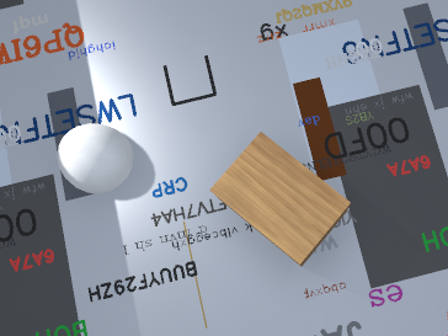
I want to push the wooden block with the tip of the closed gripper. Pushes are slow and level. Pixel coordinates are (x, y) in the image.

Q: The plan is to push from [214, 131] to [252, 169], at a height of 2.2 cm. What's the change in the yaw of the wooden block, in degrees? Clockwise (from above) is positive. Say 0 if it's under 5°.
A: 0
